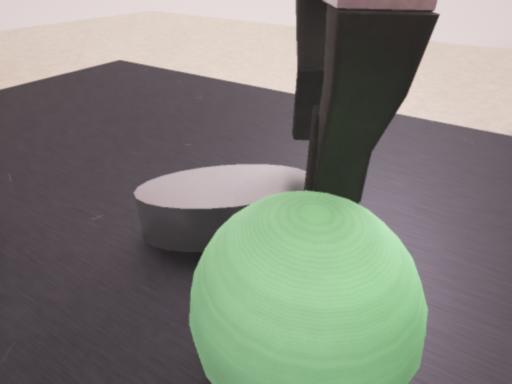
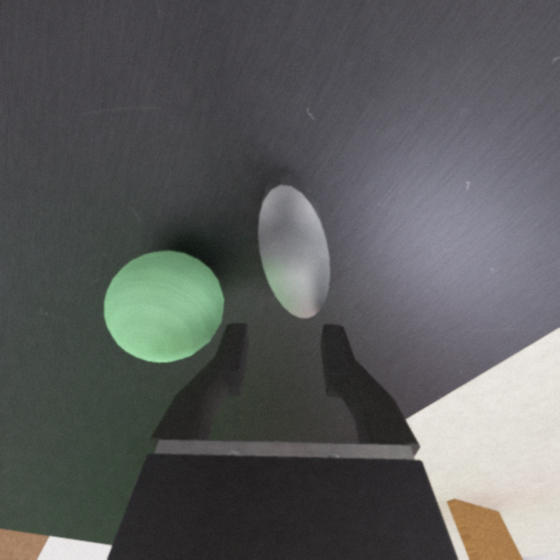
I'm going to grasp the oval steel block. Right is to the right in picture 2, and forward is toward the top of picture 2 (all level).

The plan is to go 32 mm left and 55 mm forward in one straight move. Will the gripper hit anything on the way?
Yes.
